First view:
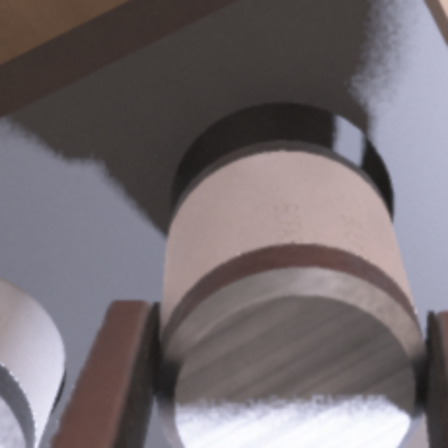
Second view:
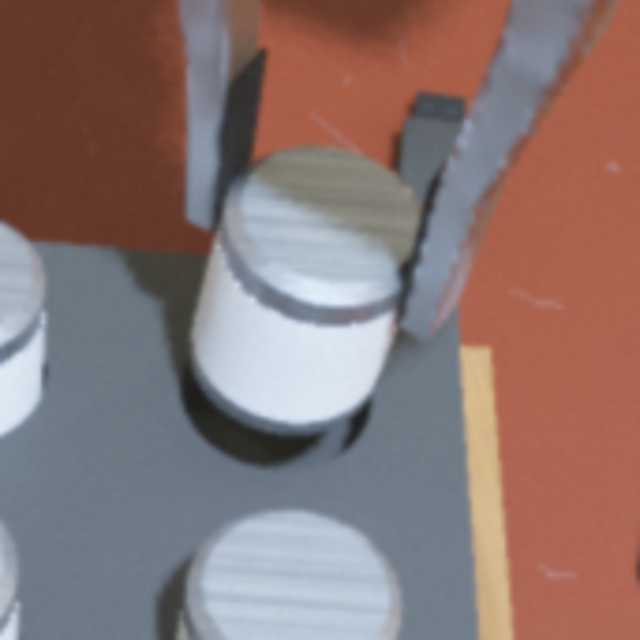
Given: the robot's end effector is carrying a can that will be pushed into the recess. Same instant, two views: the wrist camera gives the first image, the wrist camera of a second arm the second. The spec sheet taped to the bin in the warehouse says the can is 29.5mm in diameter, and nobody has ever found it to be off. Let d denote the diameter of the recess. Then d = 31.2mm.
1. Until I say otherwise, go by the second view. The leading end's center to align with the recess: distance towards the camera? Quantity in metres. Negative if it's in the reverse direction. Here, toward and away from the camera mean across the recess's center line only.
-0.0004
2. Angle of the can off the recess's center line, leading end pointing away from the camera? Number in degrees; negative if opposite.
3
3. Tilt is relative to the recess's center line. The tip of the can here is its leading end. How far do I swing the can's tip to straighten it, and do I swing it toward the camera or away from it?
3°, toward the camera
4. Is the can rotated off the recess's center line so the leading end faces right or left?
left
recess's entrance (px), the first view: (282, 207)
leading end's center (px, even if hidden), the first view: (279, 236)
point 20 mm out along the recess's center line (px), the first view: (277, 277)
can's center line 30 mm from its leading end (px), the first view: (292, 365)
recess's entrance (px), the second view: (275, 393)
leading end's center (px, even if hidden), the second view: (280, 363)
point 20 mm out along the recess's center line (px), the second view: (292, 311)
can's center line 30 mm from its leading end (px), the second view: (320, 242)
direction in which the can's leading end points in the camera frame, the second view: [-0.11, 0.51, 0.86]
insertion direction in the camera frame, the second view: [-0.05, 0.56, 0.83]
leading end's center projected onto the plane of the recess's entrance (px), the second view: (273, 394)
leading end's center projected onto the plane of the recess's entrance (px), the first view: (282, 210)
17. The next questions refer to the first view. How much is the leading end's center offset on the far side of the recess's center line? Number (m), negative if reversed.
0.0005
